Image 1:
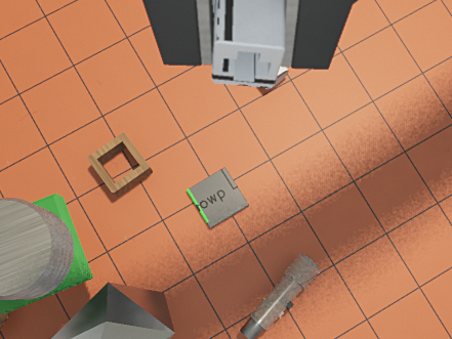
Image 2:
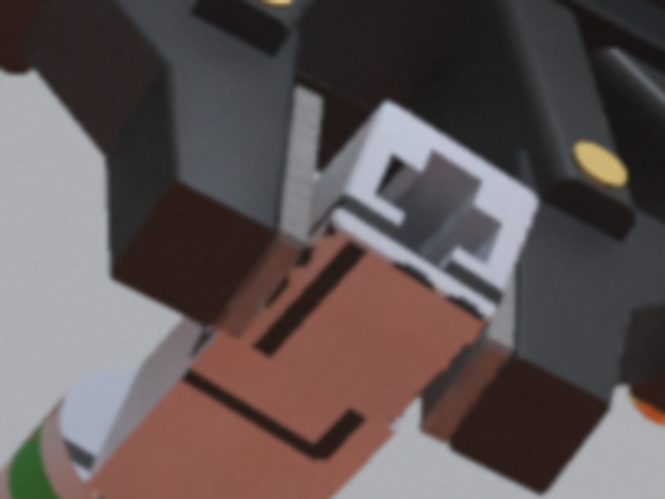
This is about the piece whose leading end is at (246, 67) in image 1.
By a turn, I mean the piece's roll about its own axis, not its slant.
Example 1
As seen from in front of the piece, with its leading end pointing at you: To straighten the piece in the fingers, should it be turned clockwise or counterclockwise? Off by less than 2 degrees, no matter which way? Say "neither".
Counterclockwise
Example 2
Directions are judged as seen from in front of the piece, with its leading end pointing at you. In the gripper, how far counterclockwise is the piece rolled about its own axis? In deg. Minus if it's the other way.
-6.1
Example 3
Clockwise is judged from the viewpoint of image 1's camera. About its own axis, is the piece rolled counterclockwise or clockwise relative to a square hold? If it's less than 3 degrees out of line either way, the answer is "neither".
Clockwise
